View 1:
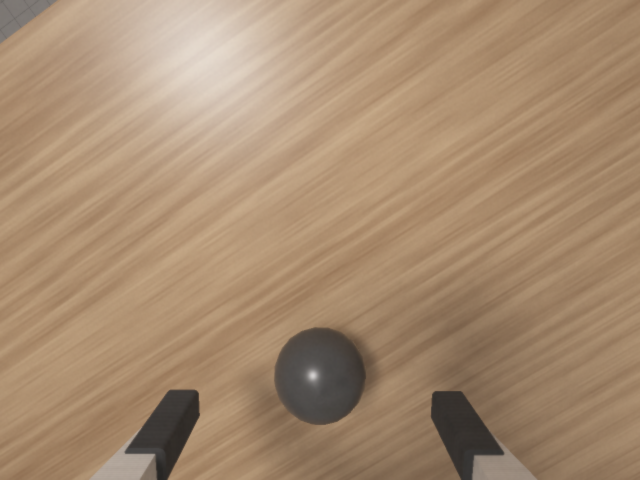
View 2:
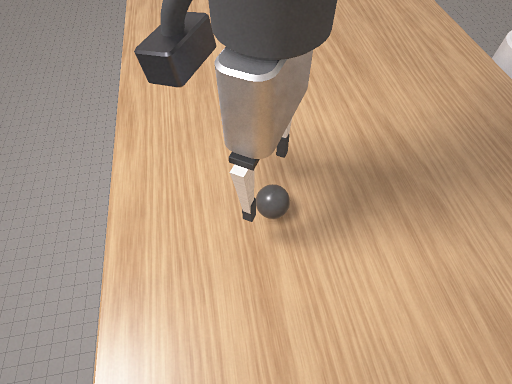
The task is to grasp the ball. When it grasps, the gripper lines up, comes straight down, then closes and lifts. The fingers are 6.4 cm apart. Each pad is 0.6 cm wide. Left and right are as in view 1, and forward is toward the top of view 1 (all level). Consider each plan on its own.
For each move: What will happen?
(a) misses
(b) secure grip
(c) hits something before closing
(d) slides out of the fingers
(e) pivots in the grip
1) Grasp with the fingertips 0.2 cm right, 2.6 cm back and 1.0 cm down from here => a
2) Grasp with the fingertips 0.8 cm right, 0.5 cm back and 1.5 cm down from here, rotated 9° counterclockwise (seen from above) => d
